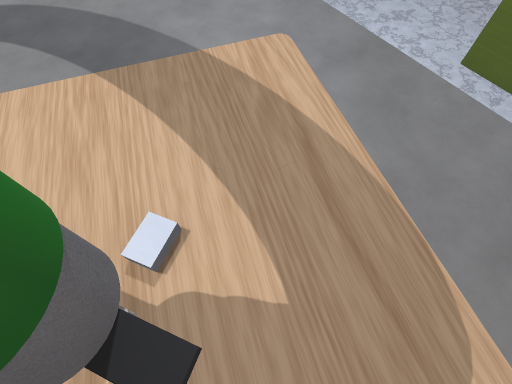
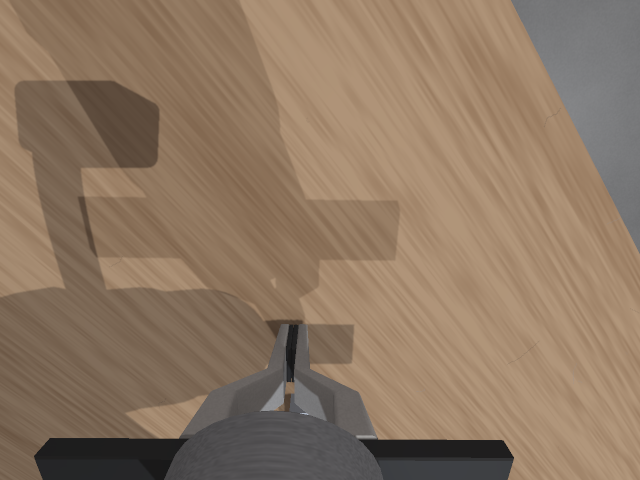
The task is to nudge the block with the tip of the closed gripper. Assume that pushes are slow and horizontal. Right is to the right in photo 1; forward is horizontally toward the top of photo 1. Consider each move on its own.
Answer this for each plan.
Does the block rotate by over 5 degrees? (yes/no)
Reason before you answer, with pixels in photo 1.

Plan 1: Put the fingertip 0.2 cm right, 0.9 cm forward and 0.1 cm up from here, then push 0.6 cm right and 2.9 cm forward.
Center of mass: [152, 241]
Path: [125, 308] to [144, 261]
The line of the push goes through the center of mass.
That leaves almost no lever to turn it.
Answer: no

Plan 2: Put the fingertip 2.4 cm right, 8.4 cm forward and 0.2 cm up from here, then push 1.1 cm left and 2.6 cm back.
Center of mass: [152, 241]
Path: [176, 201] to [156, 234]
The line of the push goes through the center of mass.
That leaves almost no lever to turn it.
Answer: no

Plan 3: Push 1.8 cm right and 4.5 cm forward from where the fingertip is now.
Center of mass: [152, 241]
Path: [119, 324] to [162, 252]
Looking along the push, its line passes 0.9 cm right of the center of mass.
Pushing on the right turns it counterclockwise.
Answer: yes
